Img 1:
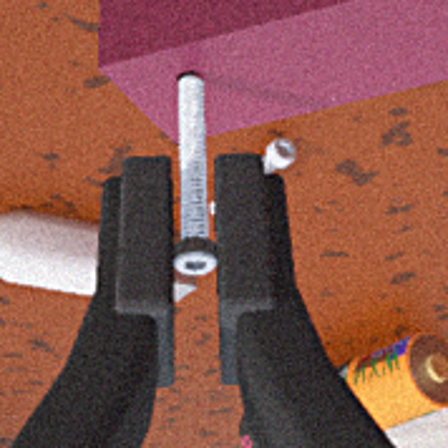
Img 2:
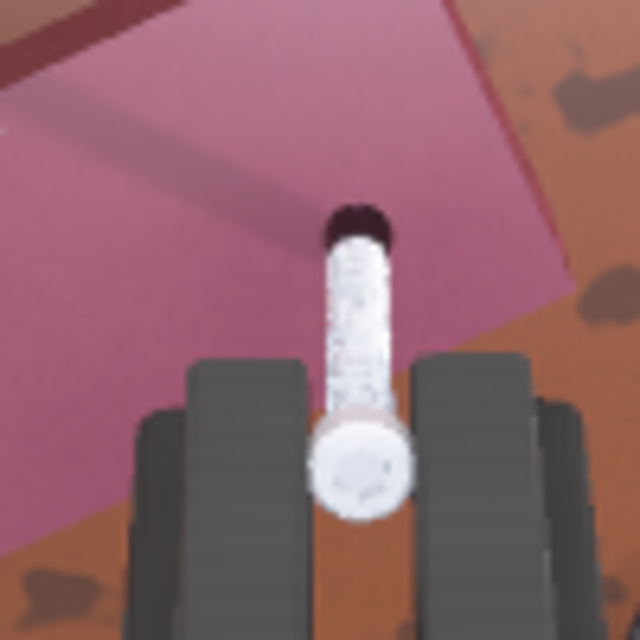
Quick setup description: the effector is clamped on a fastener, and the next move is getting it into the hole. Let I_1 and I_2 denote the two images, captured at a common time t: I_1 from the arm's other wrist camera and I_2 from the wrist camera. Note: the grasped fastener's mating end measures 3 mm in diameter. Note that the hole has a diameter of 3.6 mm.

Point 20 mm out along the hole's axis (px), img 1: (194, 227)
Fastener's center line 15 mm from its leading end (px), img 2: (359, 378)
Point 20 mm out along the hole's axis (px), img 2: (359, 333)
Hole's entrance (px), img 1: (190, 78)
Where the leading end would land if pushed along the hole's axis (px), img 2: (356, 257)
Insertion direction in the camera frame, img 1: [-0.04, -0.85, 0.52]
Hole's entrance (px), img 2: (357, 237)
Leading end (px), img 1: (191, 82)

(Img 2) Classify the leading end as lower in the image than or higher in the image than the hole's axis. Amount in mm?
Lower, 1.0 mm

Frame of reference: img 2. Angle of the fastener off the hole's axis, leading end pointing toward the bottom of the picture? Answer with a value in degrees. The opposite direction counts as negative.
-8

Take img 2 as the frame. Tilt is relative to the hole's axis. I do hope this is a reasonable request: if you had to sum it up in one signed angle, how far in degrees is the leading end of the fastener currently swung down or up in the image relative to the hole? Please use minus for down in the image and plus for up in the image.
+8°
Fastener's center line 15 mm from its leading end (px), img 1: (193, 184)
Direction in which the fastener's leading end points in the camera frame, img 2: [-0.04, -0.32, 0.95]
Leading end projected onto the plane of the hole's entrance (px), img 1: (191, 74)
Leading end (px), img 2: (357, 262)
